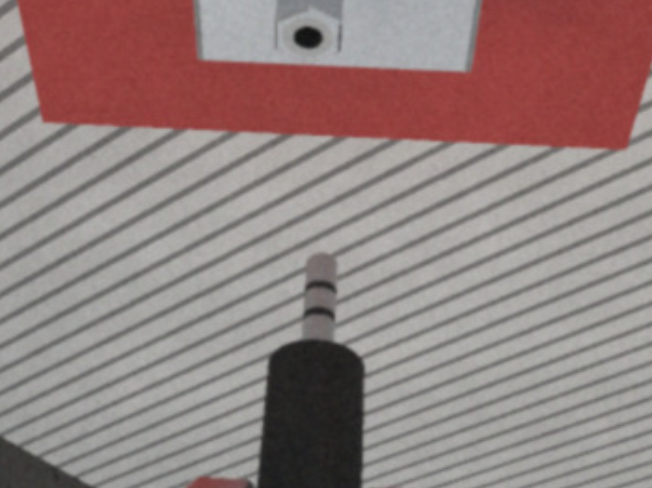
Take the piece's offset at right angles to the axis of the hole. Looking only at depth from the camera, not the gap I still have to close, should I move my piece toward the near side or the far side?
Toward the near side.
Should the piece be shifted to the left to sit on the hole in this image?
Yes
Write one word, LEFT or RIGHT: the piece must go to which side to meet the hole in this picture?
LEFT
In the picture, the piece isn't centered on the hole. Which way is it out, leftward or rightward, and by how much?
Rightward, 3 mm
